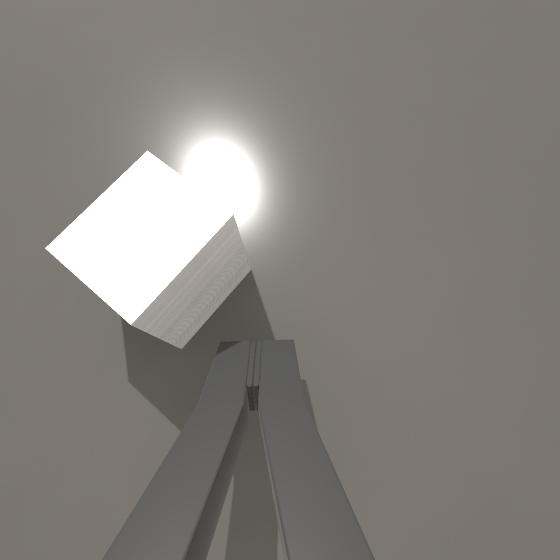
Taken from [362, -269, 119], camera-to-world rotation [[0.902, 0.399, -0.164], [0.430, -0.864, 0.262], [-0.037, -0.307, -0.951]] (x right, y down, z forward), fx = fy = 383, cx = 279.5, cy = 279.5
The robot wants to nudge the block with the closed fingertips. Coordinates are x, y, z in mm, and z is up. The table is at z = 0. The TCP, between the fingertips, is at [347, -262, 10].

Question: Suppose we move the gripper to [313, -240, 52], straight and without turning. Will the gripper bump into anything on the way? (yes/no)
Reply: yes
